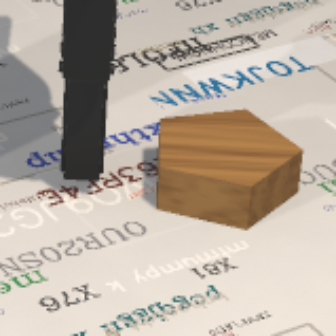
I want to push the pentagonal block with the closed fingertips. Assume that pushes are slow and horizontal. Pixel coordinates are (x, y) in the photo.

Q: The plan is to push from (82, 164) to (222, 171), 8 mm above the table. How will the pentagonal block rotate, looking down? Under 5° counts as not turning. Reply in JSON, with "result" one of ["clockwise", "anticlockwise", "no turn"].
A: {"result": "no turn"}
